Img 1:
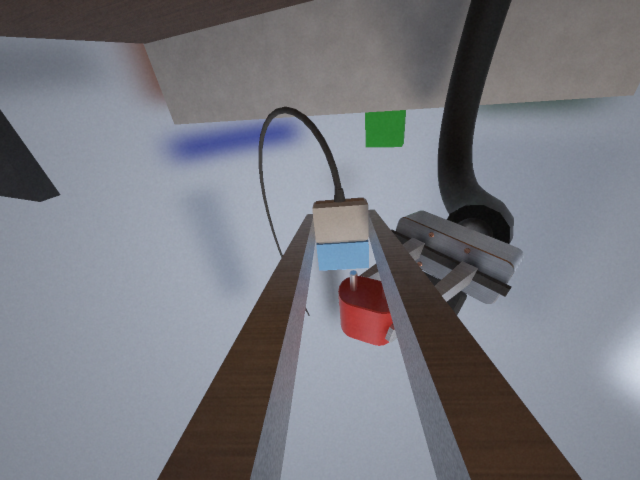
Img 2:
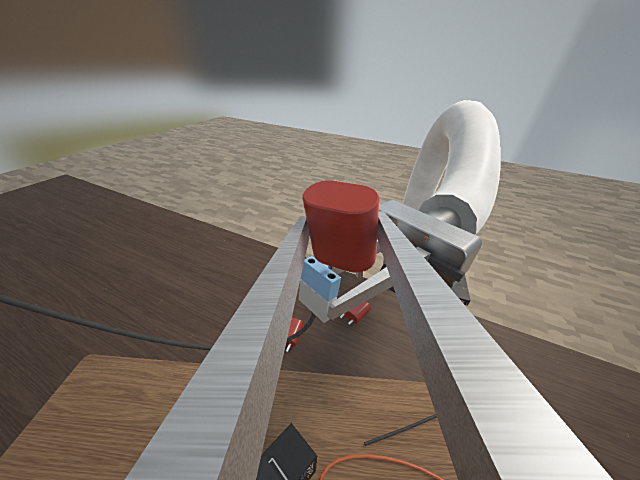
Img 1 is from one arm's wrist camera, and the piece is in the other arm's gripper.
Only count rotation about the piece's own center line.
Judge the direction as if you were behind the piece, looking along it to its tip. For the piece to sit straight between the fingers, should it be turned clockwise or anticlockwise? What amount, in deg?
Anticlockwise, 25°

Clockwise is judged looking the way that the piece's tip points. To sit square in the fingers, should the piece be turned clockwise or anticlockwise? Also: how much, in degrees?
Anticlockwise, 25°

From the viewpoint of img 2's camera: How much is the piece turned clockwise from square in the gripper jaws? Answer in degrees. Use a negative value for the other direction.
25
